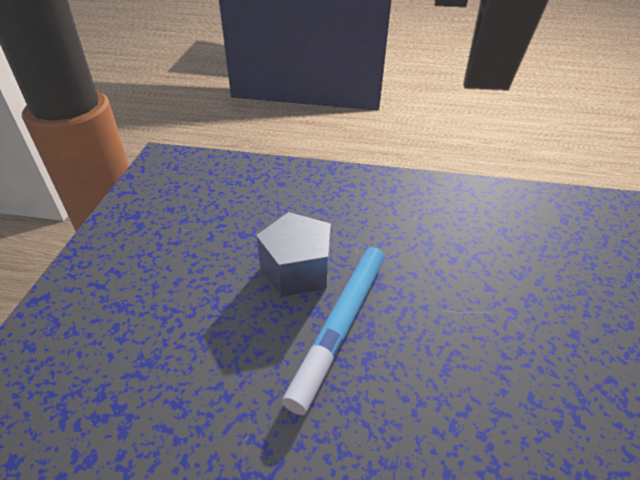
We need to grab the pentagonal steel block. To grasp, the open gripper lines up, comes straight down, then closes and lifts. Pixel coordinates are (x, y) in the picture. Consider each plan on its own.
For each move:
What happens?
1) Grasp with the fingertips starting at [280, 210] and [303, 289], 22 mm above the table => It's held firmly, and lifts cleanly.
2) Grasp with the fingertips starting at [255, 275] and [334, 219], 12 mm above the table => It's held firmly, and lifts cleanly.
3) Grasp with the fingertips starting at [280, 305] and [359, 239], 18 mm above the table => It slips out as the fingers close.
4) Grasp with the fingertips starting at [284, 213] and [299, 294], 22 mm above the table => It's held firmly, and lifts cleanly.
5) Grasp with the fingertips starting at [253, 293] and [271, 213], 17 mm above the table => It slips out as the fingers close.
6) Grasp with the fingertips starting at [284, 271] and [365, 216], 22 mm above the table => A finger hits the pentagonal steel block on the way in.
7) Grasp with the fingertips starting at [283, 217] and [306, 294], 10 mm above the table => It's held firmly, and lifts cleanly.
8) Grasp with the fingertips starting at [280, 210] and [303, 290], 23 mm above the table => It's held firmly, and lifts cleanly.
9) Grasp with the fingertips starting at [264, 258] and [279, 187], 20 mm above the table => A finger hits the pentagonal steel block on the way in.
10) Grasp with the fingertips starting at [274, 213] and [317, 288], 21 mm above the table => It's held firmly, and lifts cleanly.
